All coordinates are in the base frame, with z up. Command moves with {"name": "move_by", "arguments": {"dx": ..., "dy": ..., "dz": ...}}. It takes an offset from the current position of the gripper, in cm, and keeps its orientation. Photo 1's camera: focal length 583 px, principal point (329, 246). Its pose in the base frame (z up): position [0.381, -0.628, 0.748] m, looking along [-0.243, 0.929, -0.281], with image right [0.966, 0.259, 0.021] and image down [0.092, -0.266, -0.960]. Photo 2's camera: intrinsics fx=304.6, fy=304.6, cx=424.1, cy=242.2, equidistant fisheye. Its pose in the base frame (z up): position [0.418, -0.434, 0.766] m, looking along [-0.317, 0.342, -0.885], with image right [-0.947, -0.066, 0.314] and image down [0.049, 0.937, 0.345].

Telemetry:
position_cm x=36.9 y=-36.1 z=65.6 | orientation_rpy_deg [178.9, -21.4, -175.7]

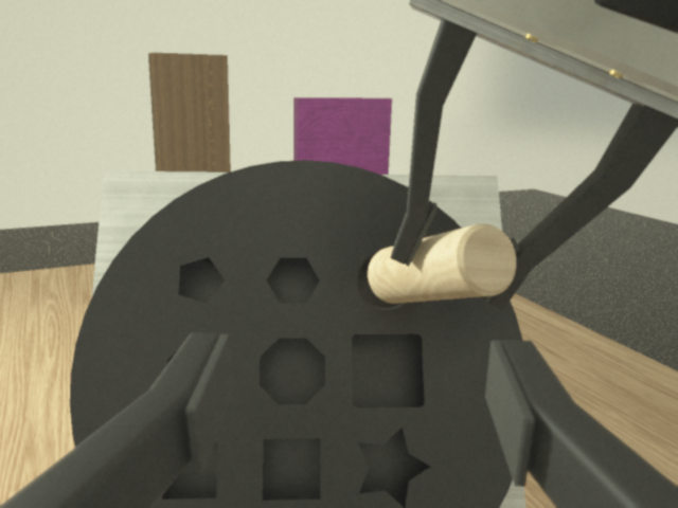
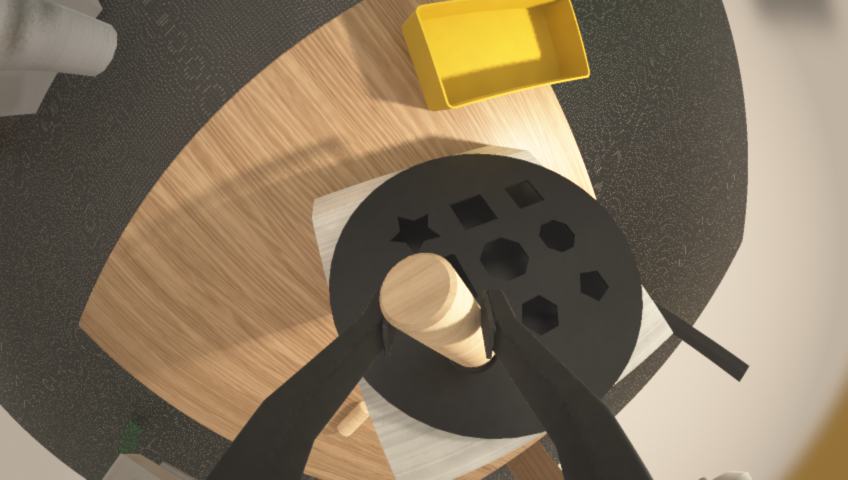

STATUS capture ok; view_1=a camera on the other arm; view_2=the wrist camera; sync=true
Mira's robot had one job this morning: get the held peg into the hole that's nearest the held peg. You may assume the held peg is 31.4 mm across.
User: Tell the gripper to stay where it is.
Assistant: {"name": "move_by", "arguments": {"dx": 0.0, "dy": 0.0, "dz": 0.0}}

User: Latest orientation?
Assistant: [178.9, -21.4, -175.7]
